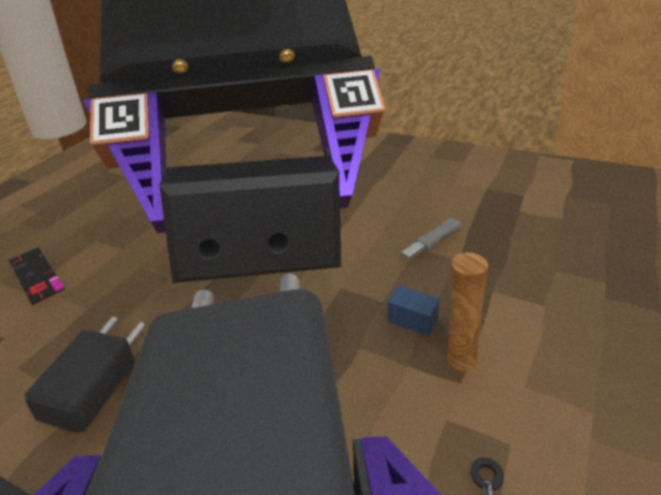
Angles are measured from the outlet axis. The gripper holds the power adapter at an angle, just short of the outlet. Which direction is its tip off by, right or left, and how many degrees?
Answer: Right, 3 degrees

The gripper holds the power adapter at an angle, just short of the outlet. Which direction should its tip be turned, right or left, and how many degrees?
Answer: Left, 3 degrees

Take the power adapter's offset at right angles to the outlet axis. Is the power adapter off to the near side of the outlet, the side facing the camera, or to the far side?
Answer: near

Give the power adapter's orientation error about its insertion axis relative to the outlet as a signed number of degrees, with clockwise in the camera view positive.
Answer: -8°

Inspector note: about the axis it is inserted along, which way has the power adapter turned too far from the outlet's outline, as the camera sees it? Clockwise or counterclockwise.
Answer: counterclockwise

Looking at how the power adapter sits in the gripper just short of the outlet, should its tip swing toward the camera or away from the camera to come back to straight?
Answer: Its tip should swing 2° away from the camera.

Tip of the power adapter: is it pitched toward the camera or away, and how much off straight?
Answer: Toward, 2°
